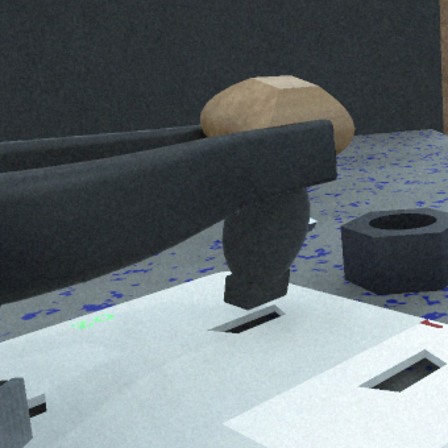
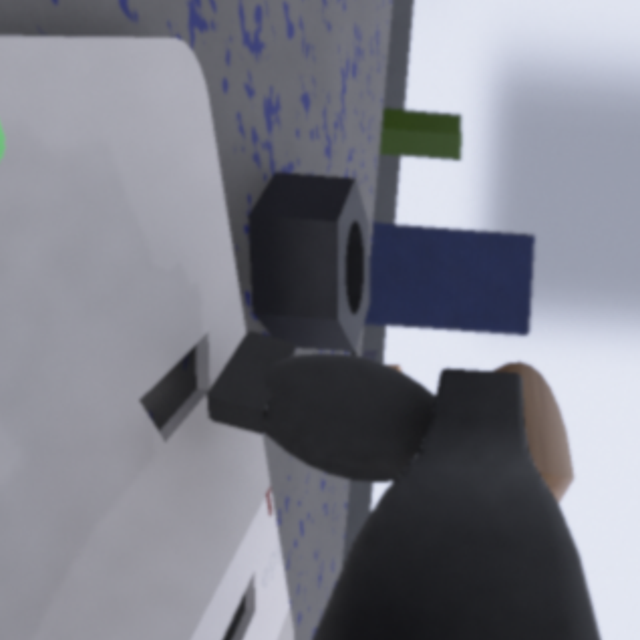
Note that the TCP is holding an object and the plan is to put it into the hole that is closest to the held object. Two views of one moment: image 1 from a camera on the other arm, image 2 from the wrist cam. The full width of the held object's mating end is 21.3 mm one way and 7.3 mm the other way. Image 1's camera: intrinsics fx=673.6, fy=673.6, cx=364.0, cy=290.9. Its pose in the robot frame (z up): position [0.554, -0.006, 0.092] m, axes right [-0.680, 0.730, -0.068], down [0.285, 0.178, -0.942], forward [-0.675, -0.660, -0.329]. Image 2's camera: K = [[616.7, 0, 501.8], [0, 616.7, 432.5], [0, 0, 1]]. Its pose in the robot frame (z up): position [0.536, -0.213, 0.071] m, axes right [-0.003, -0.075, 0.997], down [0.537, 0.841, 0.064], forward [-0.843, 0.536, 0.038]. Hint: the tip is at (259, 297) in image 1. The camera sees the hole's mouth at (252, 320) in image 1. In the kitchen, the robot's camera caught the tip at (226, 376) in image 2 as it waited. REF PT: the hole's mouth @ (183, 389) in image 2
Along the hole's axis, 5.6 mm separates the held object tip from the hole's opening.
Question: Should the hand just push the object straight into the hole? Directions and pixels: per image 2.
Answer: Not yet. Tilt the object's back end 13 degrees up in the image and 11 degrees closer to the camera, pivoting on its tip. Twist it 5 degrees clockwise, as seen from its back end. Move the object 0.0025 m down in the image and 0.0031 m closer to the camera. Then push it straight in.
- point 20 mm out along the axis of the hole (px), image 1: (243, 254)
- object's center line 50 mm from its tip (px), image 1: (279, 132)
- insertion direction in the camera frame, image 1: [0.07, 0.94, 0.33]
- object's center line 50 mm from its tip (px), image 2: (497, 454)
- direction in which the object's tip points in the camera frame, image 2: [-0.93, -0.28, -0.23]
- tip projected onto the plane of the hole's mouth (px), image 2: (192, 374)
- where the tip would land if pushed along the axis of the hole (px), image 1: (261, 315)

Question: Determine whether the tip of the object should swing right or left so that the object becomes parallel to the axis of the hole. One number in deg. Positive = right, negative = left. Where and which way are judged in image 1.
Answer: 12

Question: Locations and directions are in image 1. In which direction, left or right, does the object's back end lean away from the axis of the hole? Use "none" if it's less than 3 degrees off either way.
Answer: right
